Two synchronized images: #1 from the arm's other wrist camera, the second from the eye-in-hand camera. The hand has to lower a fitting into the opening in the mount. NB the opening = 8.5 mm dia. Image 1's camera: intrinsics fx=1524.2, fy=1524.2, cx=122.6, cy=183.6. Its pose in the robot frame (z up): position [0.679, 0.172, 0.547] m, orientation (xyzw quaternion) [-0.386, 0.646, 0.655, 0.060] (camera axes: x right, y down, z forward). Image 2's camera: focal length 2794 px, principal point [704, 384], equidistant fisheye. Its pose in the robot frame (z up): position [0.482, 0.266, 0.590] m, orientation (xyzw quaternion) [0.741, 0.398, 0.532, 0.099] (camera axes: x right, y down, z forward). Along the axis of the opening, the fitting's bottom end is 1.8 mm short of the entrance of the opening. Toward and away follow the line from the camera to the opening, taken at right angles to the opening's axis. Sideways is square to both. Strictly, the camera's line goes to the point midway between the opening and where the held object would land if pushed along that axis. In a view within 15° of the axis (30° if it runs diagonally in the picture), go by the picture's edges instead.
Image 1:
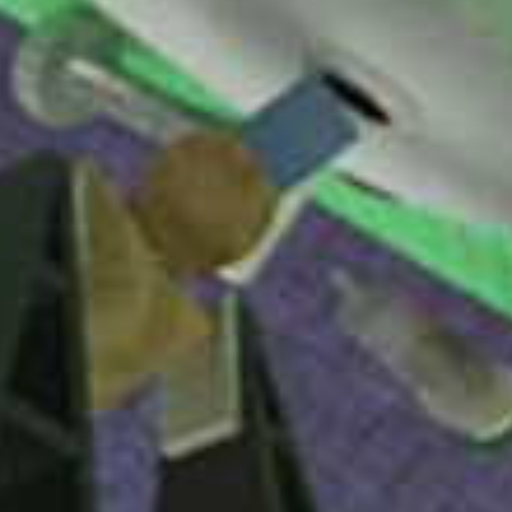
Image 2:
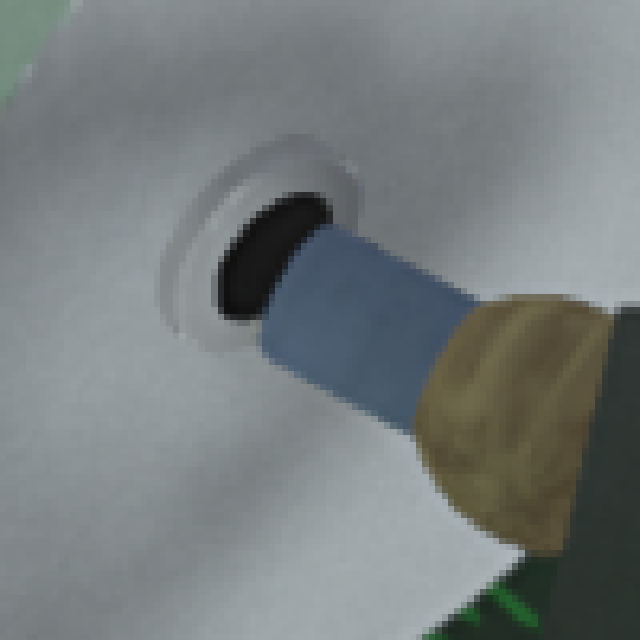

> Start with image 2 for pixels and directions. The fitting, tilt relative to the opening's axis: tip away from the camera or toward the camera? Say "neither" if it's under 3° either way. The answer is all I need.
Toward

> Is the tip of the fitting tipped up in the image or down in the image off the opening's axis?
Down

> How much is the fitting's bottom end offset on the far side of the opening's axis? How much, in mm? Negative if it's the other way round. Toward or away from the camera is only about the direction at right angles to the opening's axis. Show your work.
Image 2: tip at [298, 290], opening at [273, 257]
Image 1: tip at [336, 104], opening at [354, 98]
Let g be the gap along the axis, d the offset away from image 2's camera, and s the offset downward in image 2
s ≈ 0.5 mm
In image 2 it looks 2.2 mm out along the axis: 0.84 g + 0.54 d = 2.2
In image 1 it looks -1.1 mm across the axis (right is positive): -0.95 d + 0.3 s = -1.1
Solving: g = 1.8 mm, d = 1.3 mm
Answer: 1.3

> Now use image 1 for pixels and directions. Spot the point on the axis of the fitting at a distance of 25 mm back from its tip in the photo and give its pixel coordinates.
[126, 258]

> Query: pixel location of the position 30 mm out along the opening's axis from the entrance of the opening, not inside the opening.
[174, 351]

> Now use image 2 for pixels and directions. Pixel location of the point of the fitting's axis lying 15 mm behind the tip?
[539, 418]

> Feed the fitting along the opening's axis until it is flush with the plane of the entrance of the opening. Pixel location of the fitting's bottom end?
[277, 272]

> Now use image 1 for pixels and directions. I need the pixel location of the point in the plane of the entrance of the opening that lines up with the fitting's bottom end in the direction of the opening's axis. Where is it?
[346, 90]

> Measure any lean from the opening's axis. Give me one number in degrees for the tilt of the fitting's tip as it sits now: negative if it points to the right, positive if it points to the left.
-18°

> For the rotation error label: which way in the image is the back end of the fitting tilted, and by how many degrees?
Left, 18°

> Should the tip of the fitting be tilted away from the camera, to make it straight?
Yes

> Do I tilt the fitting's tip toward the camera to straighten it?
No.
